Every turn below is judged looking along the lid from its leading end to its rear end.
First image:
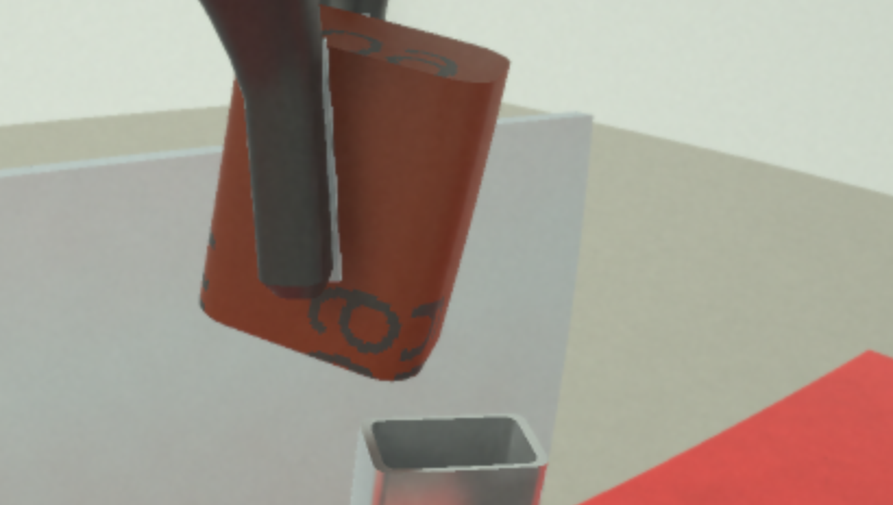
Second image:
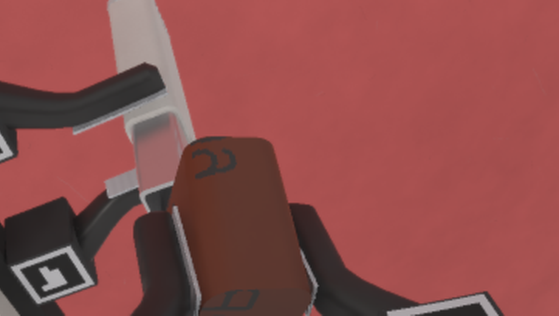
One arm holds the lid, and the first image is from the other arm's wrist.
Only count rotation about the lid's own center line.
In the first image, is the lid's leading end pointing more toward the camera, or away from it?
away
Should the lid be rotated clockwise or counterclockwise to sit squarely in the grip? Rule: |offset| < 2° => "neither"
clockwise
